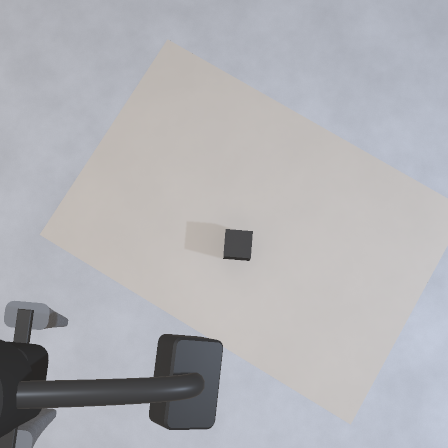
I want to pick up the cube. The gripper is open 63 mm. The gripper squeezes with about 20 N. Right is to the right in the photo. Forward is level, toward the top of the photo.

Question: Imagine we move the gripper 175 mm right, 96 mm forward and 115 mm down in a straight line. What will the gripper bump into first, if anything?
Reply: Nothing
